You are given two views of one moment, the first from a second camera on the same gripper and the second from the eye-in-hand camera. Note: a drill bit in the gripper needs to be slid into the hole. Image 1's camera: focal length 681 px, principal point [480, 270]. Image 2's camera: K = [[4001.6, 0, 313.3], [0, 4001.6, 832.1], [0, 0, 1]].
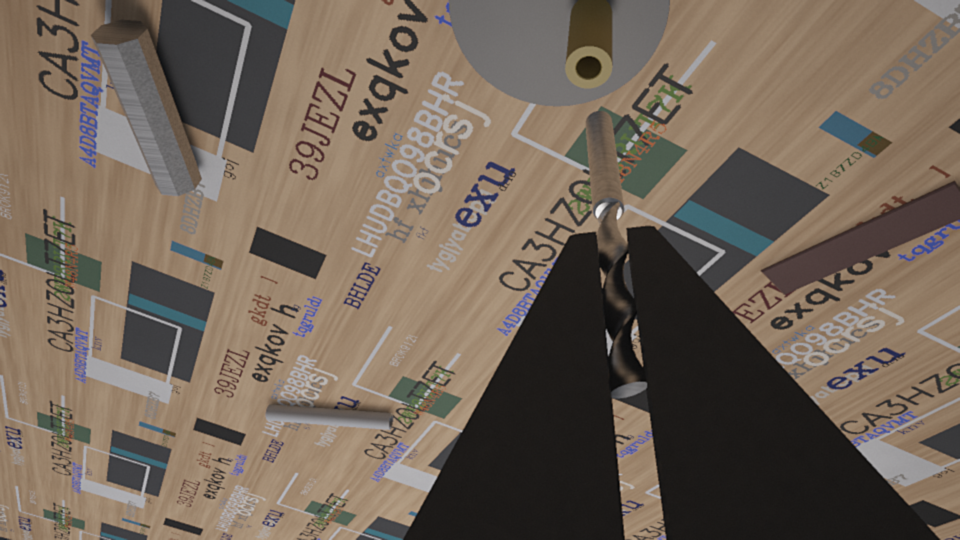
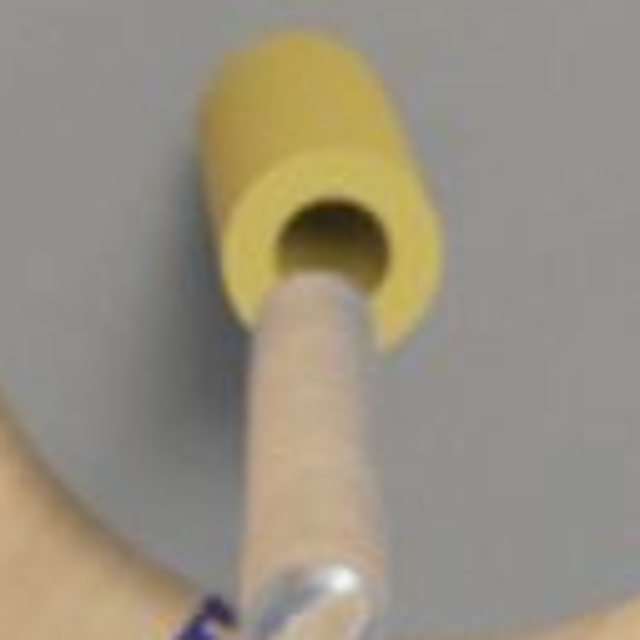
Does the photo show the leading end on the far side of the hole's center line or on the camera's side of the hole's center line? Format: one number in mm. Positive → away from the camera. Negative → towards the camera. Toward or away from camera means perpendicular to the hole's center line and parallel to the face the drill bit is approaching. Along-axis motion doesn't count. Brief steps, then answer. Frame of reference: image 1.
Image 1: leading end at [598, 121], hole at [588, 67]
Image 2: leading end at [314, 325], hole at [332, 256]
Let g be the gap along the axis, d the offset away from image 1's camera, and s the offset to the right in image 1
s ≈ 2.6 mm
In image 1 it looks 10.7 mm out along the axis: 0.5 g + 0.87 d - 0.01 s = 10.7
In image 2 it looks 2.6 mm out along the axis: 0.28 g - 0.88 d - 0.39 s = 2.6
Solving: g = 18.4 mm, d = 1.7 mm
Final answer: +1.7
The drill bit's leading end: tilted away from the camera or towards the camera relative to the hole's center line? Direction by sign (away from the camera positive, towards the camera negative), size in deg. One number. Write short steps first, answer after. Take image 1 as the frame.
Leading end at [598, 121]
50 mm back along its center line: [616, 281]
If it were straight, that would be at [593, 300]
The difference has a component of 18.4 px towards the camera
At about 4.29 px/mm, that's 18.4 / 4.29 = 4.3 mm
Its rear end leans asin(4.3 / 50) = 5° that way, so its leading end points away from the camera
Final answer: +5
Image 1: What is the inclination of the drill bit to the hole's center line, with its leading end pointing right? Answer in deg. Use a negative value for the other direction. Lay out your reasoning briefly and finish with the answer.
Leading end at [598, 121]
50 mm back along its center line: [616, 281]
If it were straight, that would be at [593, 300]
The difference has a component of 22.0 px right
At about 6.48 px/mm, that's 22.0 / 6.48 = 3.4 mm
Its rear end leans asin(3.4 / 50) = 4° that way, so its leading end points left
Final answer: -4
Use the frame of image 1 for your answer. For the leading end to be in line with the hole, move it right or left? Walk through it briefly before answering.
Leading end at [598, 121], hole at [588, 67]
Gap along the axis ≈ 18.6 mm
Pushed straight in, it lands at [599, 74]
Its miss has a component of 11.6 px right
Scale that way ≈ 4.45 px/mm
Offset = 11.6 / 4.45 = 2.6 mm
Final answer: left
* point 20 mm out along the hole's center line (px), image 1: [586, 117]
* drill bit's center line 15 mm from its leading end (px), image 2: [314, 458]
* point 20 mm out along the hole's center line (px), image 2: [370, 379]
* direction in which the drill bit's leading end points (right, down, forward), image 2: [0.00, -0.47, 0.88]
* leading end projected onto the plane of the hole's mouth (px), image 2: [284, 215]
